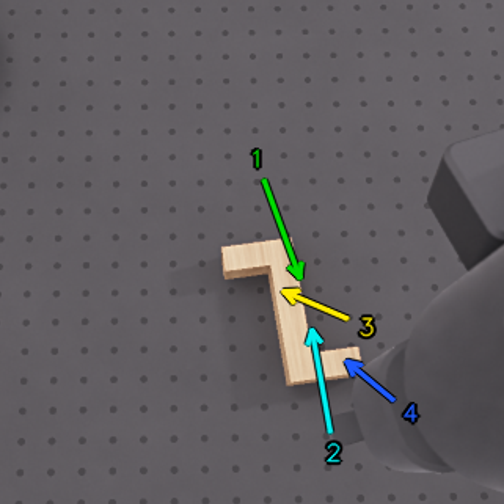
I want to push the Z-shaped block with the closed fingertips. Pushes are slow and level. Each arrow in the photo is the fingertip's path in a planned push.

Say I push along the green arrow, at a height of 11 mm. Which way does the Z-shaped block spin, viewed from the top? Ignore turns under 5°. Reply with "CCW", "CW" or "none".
CW
